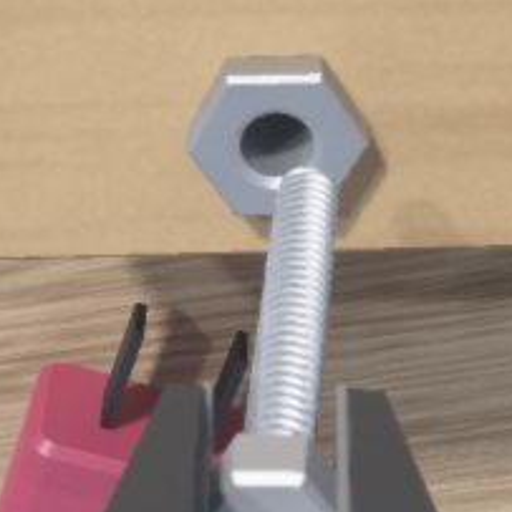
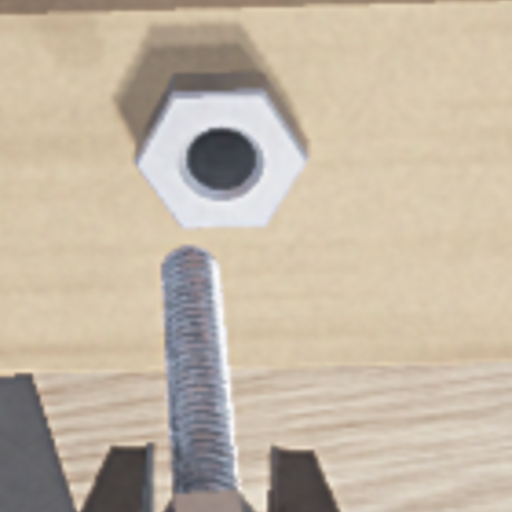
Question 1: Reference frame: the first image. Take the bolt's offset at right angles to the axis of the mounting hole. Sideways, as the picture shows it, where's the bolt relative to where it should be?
Too far right
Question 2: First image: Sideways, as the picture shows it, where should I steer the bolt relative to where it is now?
Further left
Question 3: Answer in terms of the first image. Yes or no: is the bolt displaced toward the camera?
Yes
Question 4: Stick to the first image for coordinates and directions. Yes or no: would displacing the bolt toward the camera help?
No
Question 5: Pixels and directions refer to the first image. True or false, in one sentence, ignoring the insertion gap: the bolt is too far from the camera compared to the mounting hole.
False, it is not too far from the camera.
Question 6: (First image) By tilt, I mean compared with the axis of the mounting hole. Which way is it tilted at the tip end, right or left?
right
